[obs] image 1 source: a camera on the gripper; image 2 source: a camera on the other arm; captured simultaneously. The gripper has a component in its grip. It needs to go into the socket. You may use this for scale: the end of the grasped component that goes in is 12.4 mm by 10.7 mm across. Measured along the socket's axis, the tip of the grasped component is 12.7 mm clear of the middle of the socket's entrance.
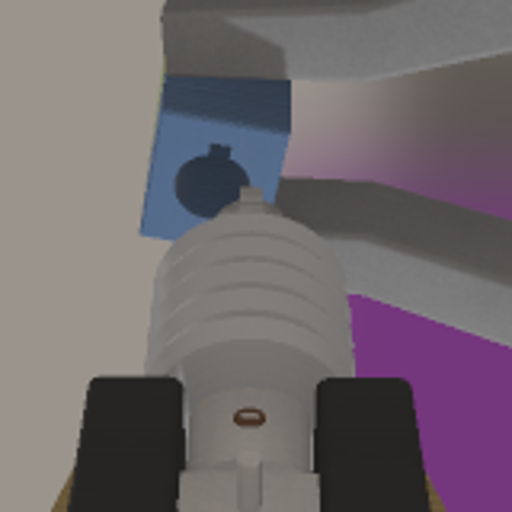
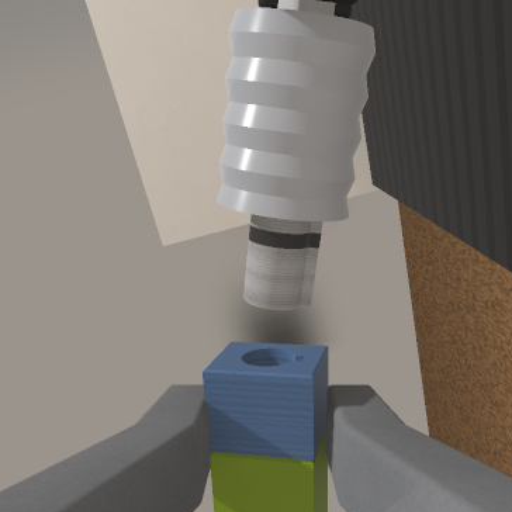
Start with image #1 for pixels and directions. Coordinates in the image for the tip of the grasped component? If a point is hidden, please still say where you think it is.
(250, 232)

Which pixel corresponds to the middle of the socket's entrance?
(212, 187)

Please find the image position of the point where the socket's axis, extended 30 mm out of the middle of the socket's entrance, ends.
(201, 322)

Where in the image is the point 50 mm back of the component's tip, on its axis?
(249, 451)

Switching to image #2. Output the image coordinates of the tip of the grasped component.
(272, 301)

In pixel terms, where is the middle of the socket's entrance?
(268, 357)

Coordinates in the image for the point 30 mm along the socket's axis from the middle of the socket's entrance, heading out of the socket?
(262, 199)

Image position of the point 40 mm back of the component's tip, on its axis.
(301, 52)

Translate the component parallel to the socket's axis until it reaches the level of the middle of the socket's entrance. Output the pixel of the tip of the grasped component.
(274, 366)

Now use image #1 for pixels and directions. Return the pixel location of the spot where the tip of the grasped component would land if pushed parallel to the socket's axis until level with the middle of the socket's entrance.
(253, 179)

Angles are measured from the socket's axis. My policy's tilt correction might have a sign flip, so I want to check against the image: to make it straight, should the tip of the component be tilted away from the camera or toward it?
The tip should be tilted toward the camera.

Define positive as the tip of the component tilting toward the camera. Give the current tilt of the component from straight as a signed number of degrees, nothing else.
-9

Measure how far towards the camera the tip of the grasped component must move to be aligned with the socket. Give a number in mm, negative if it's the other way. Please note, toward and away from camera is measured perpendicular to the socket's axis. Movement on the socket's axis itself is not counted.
-1.8

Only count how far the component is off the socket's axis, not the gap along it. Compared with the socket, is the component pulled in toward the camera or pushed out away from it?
Pulled in

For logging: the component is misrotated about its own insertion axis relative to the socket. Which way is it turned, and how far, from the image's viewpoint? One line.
counterclockwise 11 degrees

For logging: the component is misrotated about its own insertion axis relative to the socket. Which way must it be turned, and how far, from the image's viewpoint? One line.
clockwise 11 degrees

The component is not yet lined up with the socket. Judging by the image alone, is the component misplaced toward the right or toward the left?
Toward the right

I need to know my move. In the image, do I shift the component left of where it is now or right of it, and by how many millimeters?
Left of it, 5.7 mm
